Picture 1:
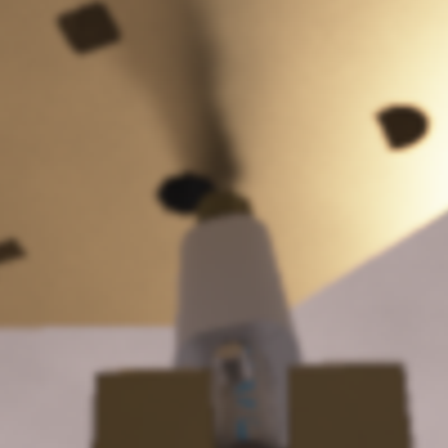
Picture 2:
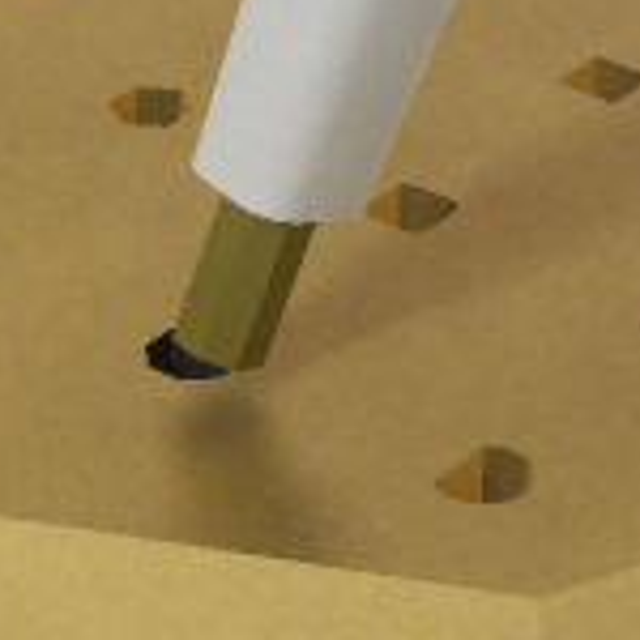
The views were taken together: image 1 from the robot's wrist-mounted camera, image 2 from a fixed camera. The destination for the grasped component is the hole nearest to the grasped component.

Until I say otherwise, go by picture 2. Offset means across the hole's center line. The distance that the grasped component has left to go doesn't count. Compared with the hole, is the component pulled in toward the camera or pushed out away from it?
Pulled in
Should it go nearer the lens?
No
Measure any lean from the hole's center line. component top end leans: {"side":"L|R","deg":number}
{"side":"R","deg":19}
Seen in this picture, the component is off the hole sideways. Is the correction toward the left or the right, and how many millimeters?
Toward the left, 2 mm
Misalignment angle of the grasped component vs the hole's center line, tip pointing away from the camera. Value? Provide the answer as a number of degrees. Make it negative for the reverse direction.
-9
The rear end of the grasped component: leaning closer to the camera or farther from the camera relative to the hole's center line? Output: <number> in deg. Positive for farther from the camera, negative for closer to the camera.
9
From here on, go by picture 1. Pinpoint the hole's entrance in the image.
(186, 194)
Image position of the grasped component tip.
(224, 216)
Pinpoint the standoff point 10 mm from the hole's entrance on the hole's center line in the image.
(186, 259)
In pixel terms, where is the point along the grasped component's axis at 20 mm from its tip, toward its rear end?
(233, 298)
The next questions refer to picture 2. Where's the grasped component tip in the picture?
(217, 347)
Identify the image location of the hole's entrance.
(195, 353)
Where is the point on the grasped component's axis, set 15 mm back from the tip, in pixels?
(289, 154)
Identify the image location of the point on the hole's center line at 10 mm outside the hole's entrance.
(196, 229)
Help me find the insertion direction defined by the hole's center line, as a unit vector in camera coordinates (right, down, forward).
[-0.05, 0.92, 0.39]
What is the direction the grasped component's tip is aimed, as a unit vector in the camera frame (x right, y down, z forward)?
[-0.35, 0.92, 0.20]
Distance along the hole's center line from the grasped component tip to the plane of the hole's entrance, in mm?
3 mm
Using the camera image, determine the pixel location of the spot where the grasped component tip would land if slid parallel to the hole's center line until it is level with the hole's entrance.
(217, 384)
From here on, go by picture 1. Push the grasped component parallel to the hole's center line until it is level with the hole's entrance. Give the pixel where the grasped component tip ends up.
(224, 197)
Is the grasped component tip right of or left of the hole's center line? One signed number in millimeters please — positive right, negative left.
4
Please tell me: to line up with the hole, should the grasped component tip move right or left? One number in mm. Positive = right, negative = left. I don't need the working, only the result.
-4
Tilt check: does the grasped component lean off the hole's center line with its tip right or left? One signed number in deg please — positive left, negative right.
2
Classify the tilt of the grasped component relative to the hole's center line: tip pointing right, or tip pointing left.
Left
